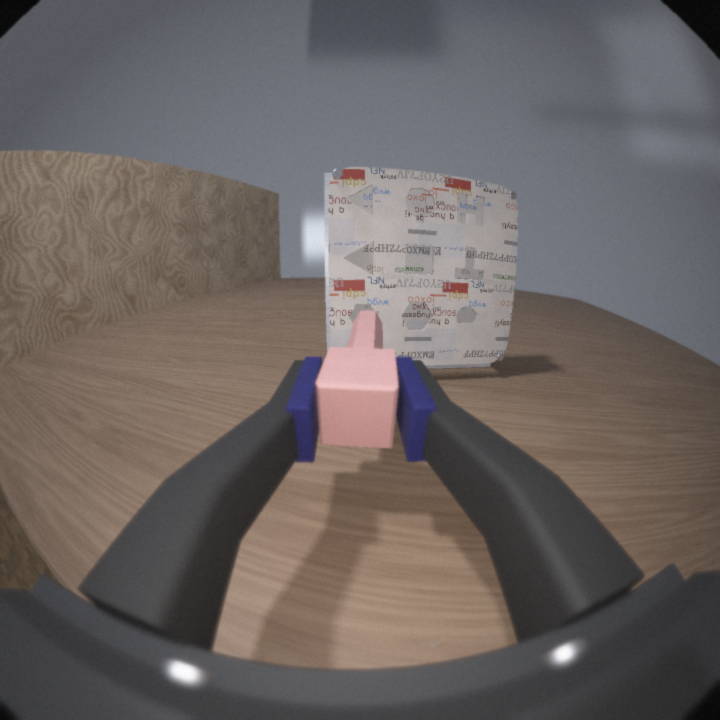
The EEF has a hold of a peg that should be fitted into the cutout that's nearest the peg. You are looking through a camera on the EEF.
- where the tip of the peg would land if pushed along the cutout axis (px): (362, 314)
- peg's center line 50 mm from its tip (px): (363, 359)
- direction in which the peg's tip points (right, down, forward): [0.09, -0.46, 0.89]
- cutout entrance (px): (362, 316)
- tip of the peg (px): (367, 322)

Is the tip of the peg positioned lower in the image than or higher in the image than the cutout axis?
higher
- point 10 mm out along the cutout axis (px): (364, 319)

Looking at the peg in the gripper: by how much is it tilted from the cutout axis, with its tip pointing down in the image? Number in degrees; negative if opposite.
-5.6

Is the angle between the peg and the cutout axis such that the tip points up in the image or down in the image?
up
